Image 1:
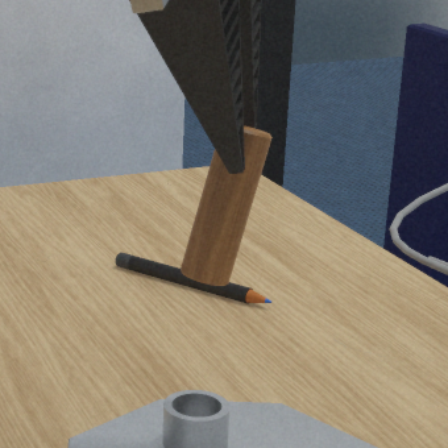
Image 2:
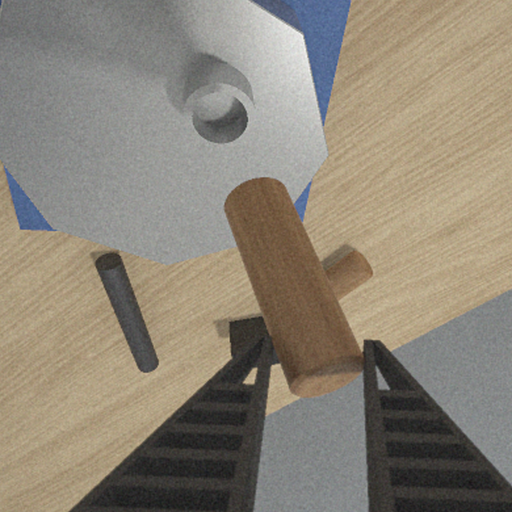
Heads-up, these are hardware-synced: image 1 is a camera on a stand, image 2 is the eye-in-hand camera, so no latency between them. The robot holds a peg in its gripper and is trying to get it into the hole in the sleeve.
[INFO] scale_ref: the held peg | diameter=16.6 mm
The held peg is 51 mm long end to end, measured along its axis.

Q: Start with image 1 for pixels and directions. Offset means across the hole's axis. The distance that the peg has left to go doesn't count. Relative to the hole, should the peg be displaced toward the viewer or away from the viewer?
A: Toward the viewer
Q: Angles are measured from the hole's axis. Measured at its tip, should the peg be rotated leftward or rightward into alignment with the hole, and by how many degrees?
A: Rightward, 13°
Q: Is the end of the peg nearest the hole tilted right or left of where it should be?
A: left
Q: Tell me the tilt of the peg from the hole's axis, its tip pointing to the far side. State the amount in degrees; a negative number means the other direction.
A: -10
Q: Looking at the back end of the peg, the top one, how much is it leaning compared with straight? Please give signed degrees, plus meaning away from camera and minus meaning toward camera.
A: +10°
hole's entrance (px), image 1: (196, 405)
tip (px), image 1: (203, 278)
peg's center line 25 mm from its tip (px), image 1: (224, 206)
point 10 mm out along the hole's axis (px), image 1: (197, 378)
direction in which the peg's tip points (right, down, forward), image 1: [-0.24, 0.94, 0.23]
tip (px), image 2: (255, 199)
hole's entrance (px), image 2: (220, 119)
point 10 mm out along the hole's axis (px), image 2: (221, 135)
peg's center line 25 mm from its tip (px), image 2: (287, 278)
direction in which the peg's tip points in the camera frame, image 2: [-0.36, -0.80, 0.49]
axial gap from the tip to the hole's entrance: 44 mm
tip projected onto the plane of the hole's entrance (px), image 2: (243, 115)
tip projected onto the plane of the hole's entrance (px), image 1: (198, 395)
